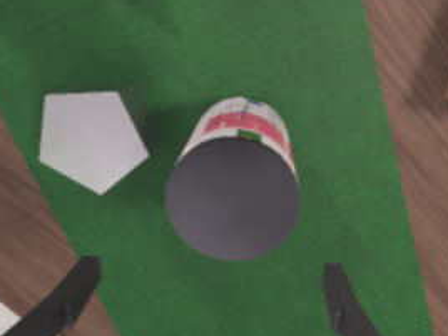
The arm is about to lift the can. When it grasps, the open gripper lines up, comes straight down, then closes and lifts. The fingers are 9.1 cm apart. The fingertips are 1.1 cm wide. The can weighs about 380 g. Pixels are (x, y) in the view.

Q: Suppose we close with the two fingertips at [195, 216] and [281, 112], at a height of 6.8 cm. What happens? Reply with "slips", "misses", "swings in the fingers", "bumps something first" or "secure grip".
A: secure grip
